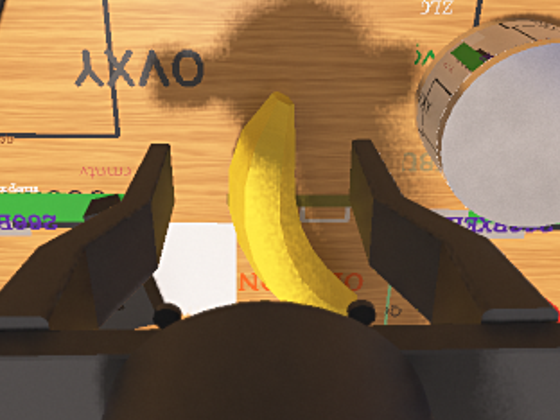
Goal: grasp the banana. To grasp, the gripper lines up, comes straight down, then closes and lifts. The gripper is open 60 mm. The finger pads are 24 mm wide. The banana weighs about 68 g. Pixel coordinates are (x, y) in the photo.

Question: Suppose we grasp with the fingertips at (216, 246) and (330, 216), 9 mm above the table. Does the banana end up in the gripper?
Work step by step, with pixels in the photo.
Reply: Way in: clear.
The fingers overlap it by 19 mm from their tips.
Width at the pads: 33 mm
Once gripped, the pads press on it head-on.
Weight: about 68 g
Center of mass: (281, 230), 6 mm horizontally from the middle of where it's gripped
The pads can hold that.
Answer: Yes
